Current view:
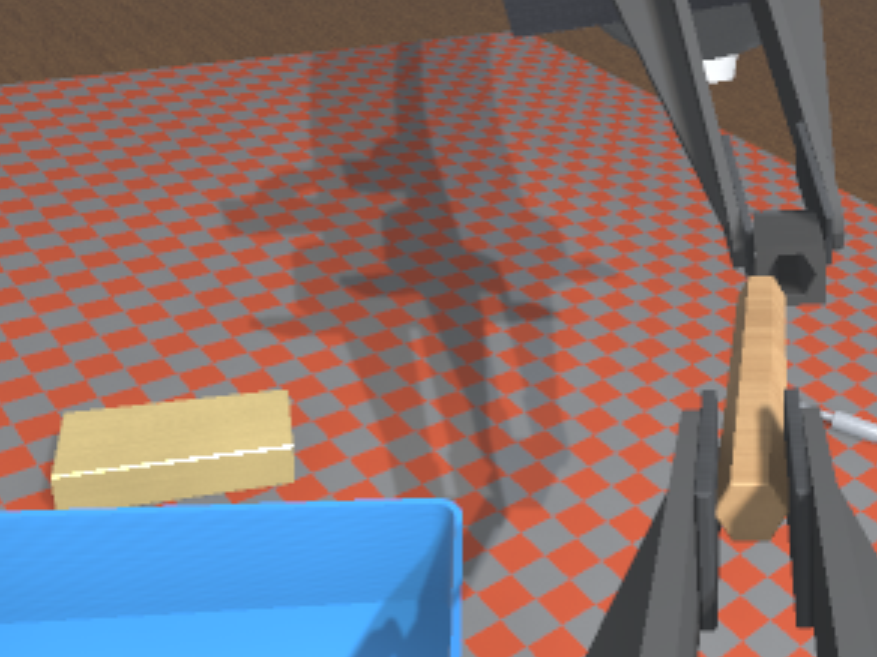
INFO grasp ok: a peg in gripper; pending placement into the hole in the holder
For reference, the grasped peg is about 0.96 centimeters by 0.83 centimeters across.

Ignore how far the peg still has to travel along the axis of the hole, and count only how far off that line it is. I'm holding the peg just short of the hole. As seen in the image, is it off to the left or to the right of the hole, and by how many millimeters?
To the left, 6 mm
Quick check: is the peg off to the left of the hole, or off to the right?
It's off to the left.
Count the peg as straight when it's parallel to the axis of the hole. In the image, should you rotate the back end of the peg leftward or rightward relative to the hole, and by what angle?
Rightward, 2°
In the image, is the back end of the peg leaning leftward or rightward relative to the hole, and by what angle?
Leftward, 2°
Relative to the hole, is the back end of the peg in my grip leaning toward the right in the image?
No
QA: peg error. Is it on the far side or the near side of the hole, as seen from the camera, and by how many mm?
Far side, 3 mm
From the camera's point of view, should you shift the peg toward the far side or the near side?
The near side
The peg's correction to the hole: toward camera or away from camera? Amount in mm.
Toward camera, 3 mm.
